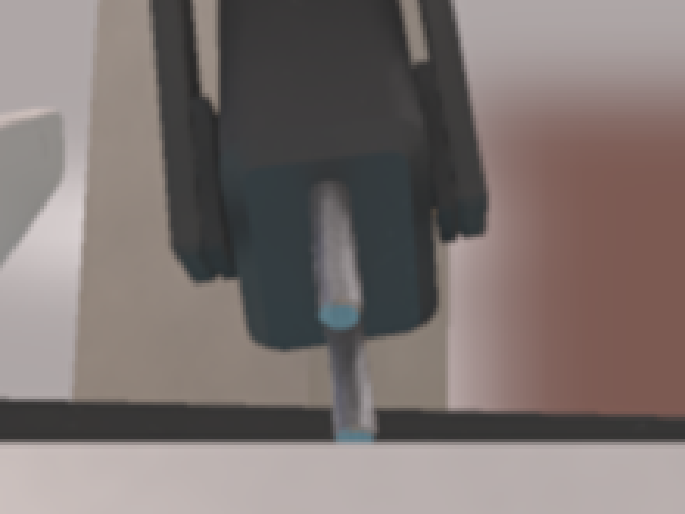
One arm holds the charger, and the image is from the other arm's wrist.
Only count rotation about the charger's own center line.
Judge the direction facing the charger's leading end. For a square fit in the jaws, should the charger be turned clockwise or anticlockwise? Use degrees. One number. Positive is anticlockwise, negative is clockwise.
3
